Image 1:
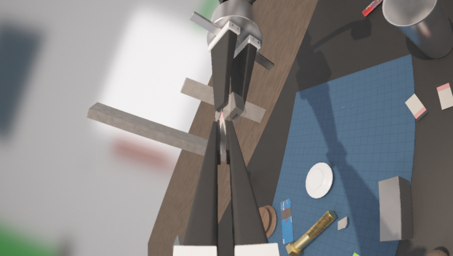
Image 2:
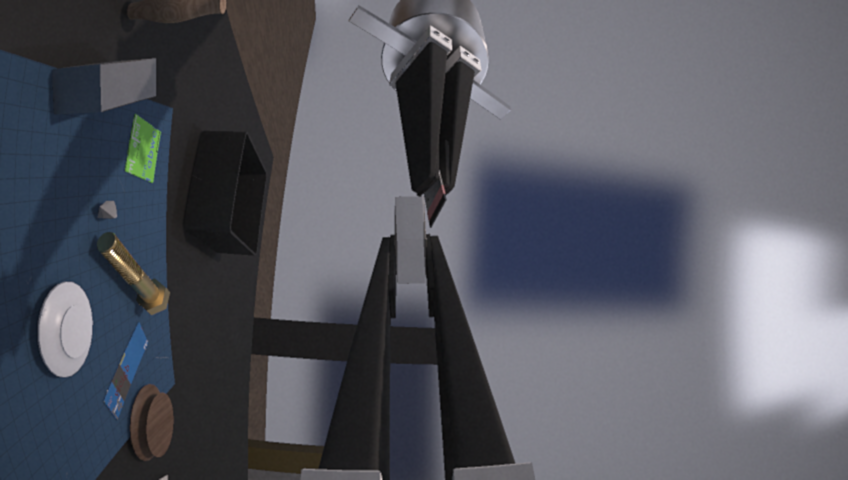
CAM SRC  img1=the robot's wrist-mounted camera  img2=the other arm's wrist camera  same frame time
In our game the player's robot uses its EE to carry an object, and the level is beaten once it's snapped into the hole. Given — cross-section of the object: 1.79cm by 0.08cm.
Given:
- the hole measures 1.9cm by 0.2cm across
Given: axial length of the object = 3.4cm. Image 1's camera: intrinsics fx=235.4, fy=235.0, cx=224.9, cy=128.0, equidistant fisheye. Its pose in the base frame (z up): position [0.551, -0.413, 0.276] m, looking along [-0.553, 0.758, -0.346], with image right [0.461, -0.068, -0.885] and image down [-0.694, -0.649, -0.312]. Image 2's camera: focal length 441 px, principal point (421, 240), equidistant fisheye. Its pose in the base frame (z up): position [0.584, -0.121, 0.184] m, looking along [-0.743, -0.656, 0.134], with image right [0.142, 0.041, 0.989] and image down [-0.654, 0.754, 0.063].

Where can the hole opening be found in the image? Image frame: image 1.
(230, 121)

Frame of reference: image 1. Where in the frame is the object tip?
(219, 116)

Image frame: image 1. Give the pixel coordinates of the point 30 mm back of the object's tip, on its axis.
(223, 143)

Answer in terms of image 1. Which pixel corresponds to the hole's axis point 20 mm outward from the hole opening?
(232, 137)

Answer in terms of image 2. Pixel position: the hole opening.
(409, 220)

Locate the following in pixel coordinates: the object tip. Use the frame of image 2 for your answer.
(438, 214)

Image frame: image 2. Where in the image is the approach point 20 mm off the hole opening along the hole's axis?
(409, 189)

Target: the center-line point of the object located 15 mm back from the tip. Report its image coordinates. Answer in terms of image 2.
(433, 192)

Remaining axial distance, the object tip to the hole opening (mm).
2.7 mm

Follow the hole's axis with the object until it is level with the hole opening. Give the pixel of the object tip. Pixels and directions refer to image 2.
(438, 218)

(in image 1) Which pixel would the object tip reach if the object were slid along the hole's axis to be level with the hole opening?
(219, 114)

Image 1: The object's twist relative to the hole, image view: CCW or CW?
CCW

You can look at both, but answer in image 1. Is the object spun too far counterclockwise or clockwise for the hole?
Counterclockwise

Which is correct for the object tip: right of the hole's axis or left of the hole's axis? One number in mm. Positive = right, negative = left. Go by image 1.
-9.2

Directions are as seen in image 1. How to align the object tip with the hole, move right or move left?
right

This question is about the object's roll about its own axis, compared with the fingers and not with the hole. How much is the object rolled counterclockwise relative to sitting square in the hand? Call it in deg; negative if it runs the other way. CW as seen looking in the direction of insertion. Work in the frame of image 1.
-15.1

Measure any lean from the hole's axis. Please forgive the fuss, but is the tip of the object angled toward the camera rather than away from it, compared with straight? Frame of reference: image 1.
Yes

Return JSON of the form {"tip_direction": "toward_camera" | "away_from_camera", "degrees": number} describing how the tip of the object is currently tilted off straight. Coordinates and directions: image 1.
{"tip_direction": "toward_camera", "degrees": 4.5}

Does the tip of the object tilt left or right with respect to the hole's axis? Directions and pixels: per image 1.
left

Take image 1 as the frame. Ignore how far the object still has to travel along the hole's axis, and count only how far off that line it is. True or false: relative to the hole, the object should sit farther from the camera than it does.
True

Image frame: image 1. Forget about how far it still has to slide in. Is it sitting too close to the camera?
Yes
